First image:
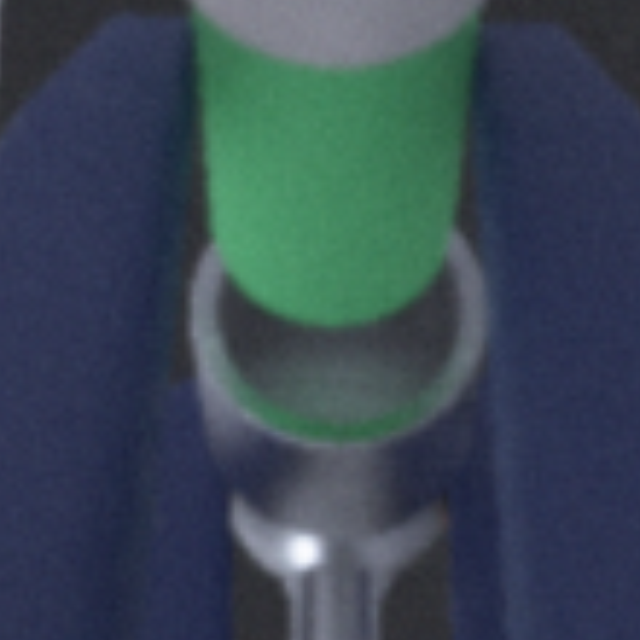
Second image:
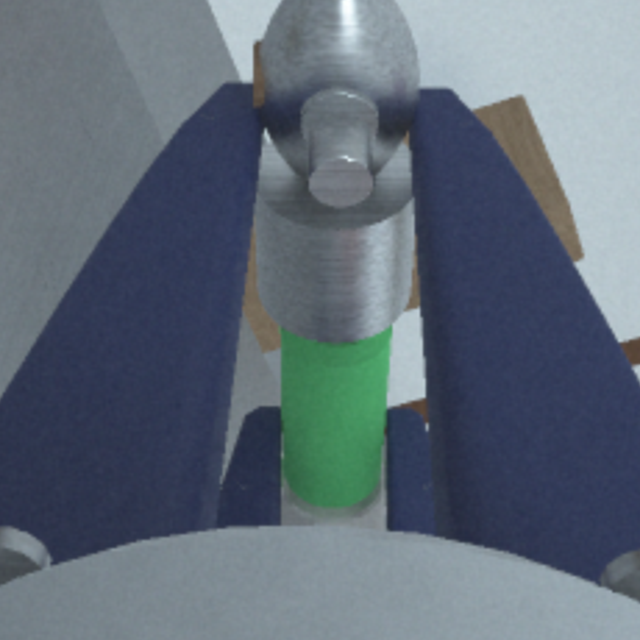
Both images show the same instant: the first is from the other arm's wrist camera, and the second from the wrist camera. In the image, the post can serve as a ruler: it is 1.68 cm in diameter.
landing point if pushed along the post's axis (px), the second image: (333, 326)
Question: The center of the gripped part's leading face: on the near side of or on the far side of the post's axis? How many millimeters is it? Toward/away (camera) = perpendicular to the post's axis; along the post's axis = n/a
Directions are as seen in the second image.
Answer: 2 mm to the near side
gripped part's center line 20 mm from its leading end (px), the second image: (335, 179)
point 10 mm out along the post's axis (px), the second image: (338, 266)
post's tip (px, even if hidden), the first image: (332, 226)
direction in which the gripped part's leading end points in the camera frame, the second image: [0.00, 0.79, 0.62]
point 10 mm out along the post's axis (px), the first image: (331, 283)
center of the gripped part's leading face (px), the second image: (334, 284)
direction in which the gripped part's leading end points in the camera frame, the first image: [-0.01, -0.49, -0.87]
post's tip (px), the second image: (336, 313)
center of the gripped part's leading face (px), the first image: (339, 307)
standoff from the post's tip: 9 mm
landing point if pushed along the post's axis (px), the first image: (340, 257)
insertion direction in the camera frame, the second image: [-0.01, 0.79, 0.62]
